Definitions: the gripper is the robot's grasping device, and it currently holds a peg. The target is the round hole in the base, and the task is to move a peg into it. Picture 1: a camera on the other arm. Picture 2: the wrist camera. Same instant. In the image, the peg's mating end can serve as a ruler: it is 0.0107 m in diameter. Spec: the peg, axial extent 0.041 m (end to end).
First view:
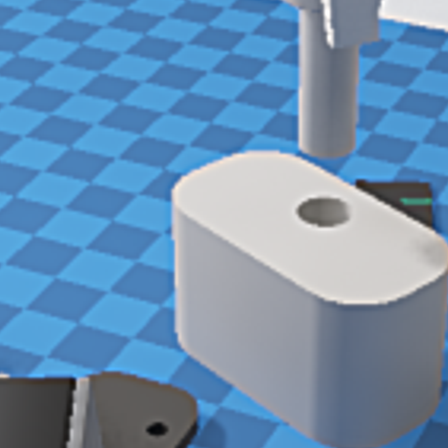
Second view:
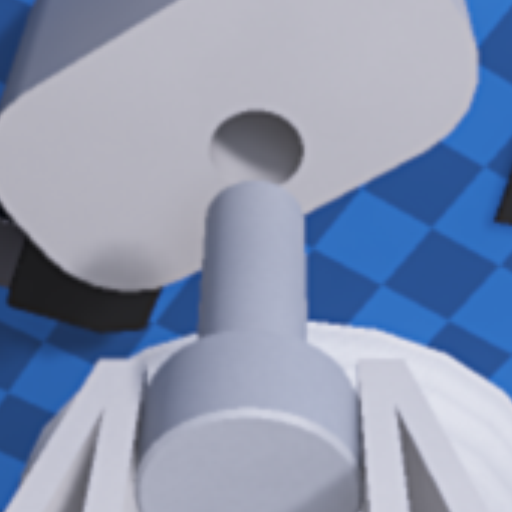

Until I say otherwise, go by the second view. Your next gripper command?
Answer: It's lined up and straight, so slide it straight in.
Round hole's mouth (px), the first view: [325, 211]
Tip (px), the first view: [327, 144]
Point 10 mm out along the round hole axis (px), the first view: [326, 165]
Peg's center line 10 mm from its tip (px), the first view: [328, 95]
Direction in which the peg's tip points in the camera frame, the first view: [-0.02, 0.81, 0.59]
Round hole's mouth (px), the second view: [256, 151]
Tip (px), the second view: [254, 221]
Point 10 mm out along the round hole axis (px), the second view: [255, 198]
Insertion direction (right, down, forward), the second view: [0.00, -0.58, 0.81]
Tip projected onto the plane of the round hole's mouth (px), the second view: [256, 151]
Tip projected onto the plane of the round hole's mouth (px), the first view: [325, 211]
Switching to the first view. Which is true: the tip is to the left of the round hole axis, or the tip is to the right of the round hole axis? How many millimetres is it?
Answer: 0.0 mm
